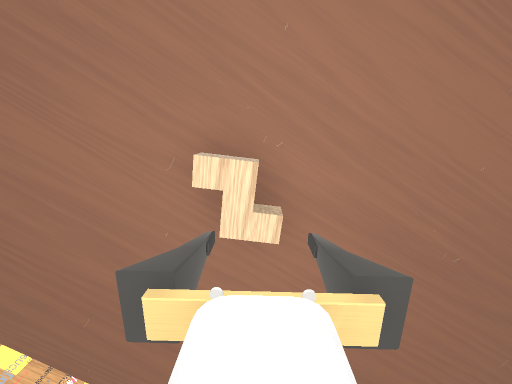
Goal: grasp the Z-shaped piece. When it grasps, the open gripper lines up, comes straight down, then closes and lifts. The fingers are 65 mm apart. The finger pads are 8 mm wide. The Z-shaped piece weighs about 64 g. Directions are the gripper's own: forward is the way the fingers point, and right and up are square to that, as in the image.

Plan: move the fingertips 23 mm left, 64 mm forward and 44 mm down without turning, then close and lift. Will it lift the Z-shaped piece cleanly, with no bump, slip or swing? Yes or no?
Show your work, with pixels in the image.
Open fingertips: (207, 248) and (269, 249)
Their height above the table: 16 mm
Way in: clear.
Between the pads: nothing. They close 9 mm to the side of it.
Answer: No

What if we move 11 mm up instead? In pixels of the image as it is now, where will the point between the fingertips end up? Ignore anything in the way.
(261, 222)

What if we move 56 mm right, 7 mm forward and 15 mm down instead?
(335, 253)

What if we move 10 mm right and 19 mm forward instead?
(274, 226)

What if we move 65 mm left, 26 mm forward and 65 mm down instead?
(187, 289)
